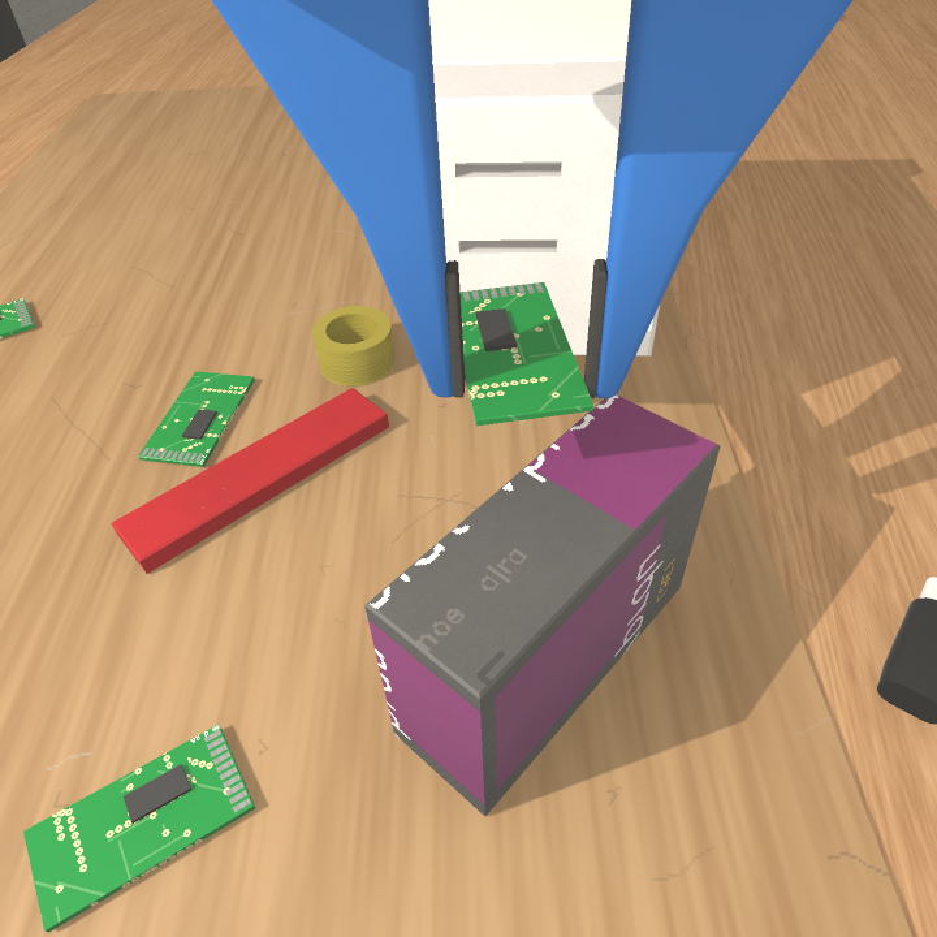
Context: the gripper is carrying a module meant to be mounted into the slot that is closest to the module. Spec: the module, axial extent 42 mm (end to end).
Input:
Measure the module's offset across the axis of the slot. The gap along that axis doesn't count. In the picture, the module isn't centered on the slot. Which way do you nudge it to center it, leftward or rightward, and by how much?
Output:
Rightward, 2.2 mm

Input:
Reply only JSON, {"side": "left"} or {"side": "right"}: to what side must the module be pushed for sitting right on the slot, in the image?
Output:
{"side": "right"}

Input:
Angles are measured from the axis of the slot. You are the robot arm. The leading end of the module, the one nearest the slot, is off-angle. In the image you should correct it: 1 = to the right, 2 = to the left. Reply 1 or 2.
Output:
1
